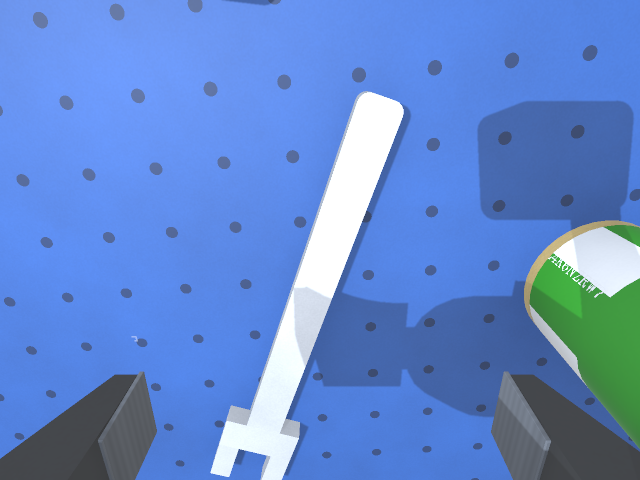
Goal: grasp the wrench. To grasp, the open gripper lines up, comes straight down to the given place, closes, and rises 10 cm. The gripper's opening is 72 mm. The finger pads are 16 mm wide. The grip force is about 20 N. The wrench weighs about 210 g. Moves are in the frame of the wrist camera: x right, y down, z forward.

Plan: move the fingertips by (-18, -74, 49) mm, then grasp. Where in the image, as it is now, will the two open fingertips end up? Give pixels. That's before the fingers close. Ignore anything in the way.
(160, 120) and (378, 119)

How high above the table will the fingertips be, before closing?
1 mm

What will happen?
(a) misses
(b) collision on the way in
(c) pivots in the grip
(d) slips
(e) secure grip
b
